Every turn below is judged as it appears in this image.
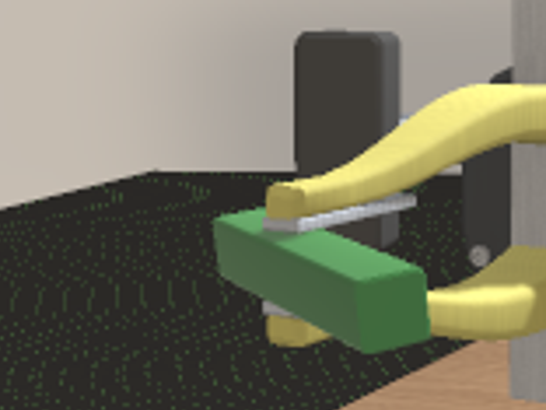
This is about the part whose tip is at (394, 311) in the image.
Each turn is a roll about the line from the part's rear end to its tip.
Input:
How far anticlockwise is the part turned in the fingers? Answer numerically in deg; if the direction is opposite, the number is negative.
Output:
7
